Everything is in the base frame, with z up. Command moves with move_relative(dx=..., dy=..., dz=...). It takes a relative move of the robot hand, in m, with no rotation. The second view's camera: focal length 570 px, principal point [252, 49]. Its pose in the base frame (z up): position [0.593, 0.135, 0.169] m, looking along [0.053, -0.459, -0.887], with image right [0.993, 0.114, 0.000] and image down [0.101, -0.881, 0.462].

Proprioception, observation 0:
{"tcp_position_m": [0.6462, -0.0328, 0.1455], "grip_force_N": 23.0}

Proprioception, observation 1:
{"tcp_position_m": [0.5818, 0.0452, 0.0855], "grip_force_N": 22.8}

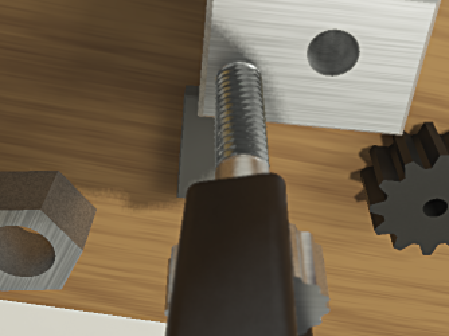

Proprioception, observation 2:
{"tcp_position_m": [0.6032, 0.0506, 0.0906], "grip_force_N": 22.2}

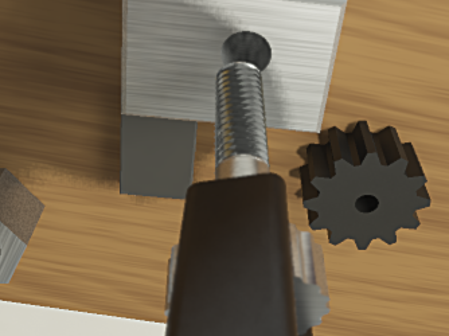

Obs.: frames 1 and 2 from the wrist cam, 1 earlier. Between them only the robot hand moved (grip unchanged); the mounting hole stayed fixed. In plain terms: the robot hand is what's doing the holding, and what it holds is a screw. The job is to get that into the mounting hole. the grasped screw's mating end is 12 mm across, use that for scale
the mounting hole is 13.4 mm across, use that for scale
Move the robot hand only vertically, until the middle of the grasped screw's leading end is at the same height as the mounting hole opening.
move_relative(dx=0.0000, dy=0.0000, dz=-0.0075)

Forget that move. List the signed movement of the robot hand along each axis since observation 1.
[0.0214, 0.0054, 0.0051]

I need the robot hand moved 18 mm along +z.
move_relative(dx=0.0000, dy=0.0000, dz=0.0180)
